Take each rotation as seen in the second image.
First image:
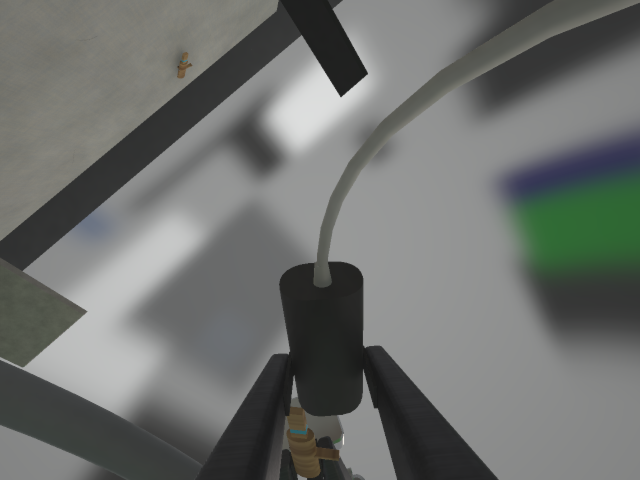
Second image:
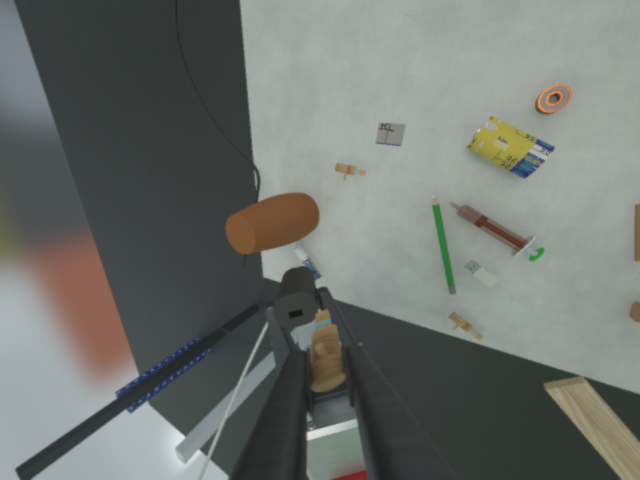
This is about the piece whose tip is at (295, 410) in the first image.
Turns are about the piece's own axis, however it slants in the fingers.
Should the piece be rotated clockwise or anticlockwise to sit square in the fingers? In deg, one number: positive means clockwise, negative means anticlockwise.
21.4

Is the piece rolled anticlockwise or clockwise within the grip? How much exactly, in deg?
21.4° anticlockwise
